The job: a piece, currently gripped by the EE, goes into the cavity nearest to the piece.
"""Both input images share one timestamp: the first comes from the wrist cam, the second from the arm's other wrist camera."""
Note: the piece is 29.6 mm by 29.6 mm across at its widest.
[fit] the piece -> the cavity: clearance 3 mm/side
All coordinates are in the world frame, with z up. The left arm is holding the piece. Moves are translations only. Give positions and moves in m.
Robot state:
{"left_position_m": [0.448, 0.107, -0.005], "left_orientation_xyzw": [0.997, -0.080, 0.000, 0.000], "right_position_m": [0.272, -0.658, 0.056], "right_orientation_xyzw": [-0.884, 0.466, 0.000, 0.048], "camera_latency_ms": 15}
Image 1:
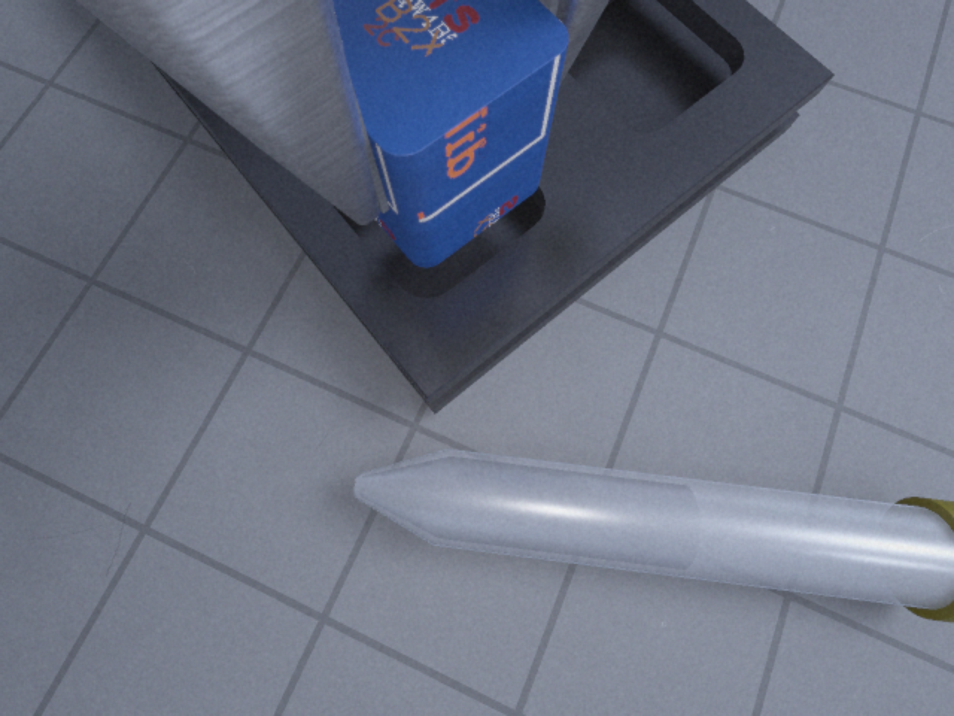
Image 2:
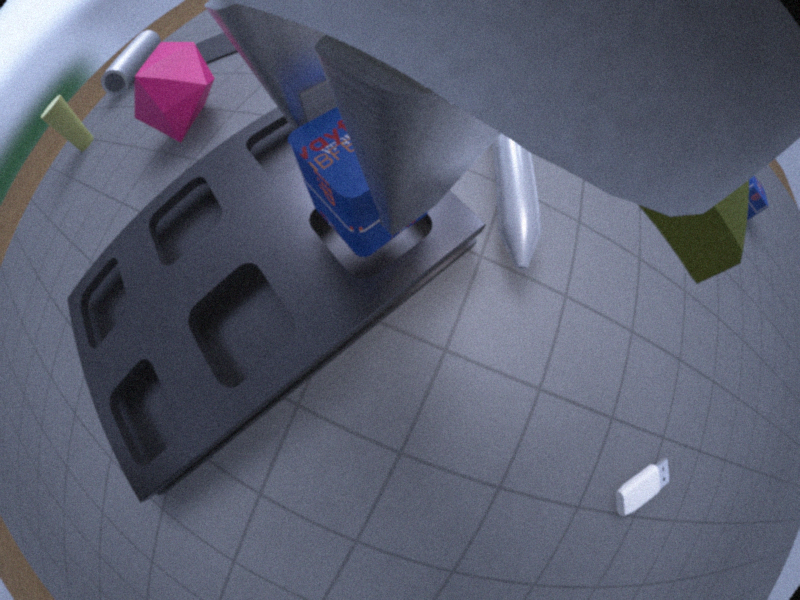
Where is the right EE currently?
[0.272, -0.658, 0.056]
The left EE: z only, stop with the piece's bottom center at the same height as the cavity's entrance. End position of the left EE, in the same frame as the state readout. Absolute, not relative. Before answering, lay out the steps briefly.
Now at [0.448, 0.107, -0.005]
Move by [0.000, 0.000, -0.009]
x: 0.448 + 0.000 = 0.448
y: 0.107 + 0.000 = 0.107
z: -0.005 - 0.009 = -0.014
Final answer: [0.448, 0.107, -0.014]
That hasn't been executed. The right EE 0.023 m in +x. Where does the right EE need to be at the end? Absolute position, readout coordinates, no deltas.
[0.295, -0.658, 0.056]
